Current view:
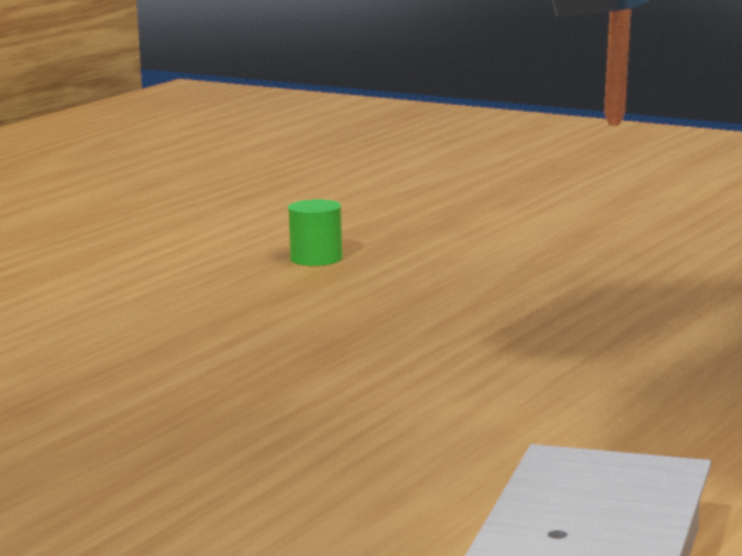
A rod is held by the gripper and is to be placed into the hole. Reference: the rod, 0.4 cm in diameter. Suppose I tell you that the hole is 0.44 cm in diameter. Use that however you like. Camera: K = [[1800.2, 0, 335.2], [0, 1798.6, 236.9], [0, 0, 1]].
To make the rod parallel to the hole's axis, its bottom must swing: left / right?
Right

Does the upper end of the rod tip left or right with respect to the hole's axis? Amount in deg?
2.7 degrees right

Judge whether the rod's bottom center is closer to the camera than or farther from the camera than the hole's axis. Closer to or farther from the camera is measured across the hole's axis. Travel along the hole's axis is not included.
Farther

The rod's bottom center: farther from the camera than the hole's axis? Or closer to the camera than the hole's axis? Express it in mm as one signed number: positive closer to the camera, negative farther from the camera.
-4.1

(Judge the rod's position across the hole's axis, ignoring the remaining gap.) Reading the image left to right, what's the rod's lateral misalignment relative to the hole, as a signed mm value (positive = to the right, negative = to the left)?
+11.2 mm

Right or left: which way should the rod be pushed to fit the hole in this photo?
It should be pushed to the left.

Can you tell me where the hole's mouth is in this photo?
[557, 534]

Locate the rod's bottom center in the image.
[613, 124]

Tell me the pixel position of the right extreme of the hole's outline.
[567, 534]

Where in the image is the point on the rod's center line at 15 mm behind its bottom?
[618, 50]

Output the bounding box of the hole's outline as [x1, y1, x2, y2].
[547, 530, 567, 538]

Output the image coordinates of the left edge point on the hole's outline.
[547, 534]

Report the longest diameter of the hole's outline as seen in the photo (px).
21

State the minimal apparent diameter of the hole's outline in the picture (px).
9

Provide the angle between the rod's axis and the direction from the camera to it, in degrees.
78.0

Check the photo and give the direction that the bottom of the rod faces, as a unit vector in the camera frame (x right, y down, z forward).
[-0.01, 0.96, 0.27]

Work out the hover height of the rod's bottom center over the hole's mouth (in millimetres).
88.0

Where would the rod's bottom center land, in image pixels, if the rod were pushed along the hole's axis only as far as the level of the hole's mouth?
[610, 527]

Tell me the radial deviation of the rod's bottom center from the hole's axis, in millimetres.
11.9
